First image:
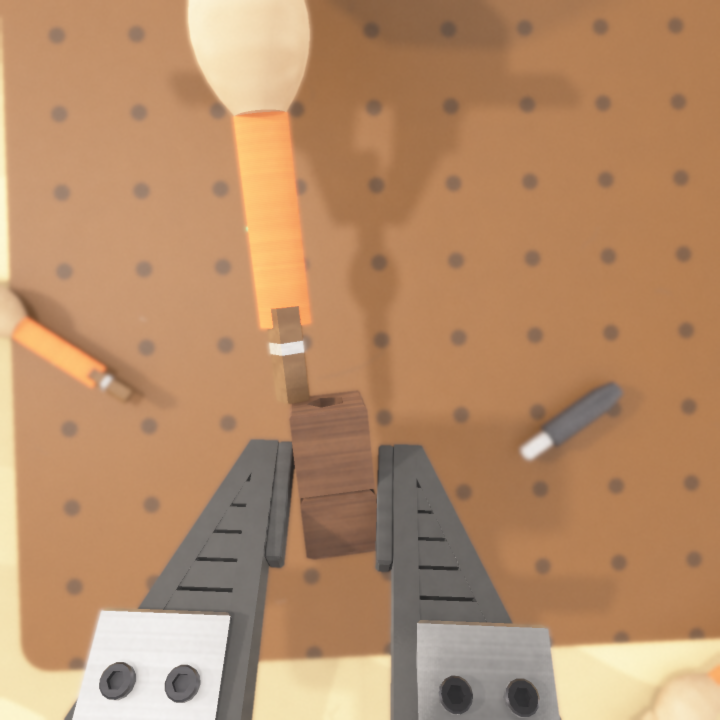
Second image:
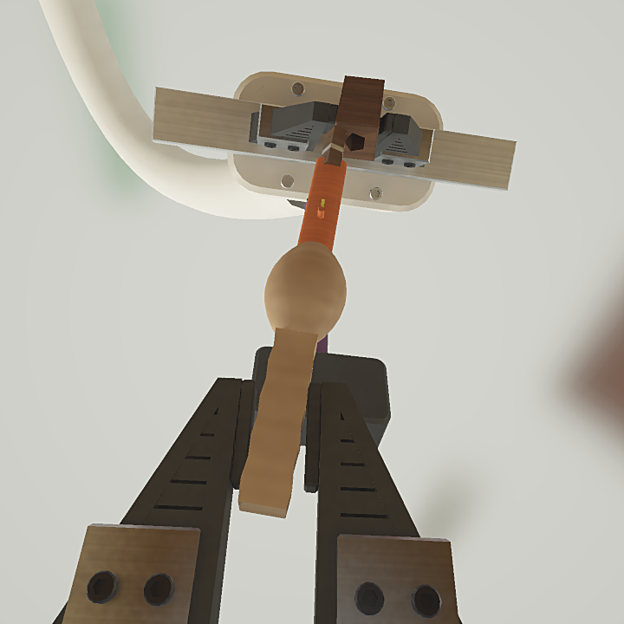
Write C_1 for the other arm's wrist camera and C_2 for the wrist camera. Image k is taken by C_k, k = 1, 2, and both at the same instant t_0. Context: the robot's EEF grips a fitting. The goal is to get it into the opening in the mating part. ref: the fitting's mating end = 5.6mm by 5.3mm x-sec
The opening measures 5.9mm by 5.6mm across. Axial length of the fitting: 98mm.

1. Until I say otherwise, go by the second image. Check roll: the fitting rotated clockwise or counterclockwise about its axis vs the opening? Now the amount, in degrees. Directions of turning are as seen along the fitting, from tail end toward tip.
clockwise, 2°
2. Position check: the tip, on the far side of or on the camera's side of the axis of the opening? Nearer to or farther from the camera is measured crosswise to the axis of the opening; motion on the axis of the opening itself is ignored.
camera's side
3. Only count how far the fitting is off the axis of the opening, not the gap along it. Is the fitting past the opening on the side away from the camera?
No
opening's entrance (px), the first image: (326, 401)
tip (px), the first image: (294, 399)
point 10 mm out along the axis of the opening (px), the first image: (319, 339)
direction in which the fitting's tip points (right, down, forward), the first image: [0.10, 0.98, 0.19]
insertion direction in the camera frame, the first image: [0.10, 0.98, 0.19]
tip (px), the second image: (337, 134)
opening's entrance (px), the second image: (355, 142)
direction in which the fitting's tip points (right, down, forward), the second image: [0.15, -0.80, 0.58]
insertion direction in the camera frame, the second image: [0.15, -0.80, 0.58]
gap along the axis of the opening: 0 mm
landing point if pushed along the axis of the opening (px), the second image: (337, 133)
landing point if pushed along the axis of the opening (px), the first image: (295, 402)
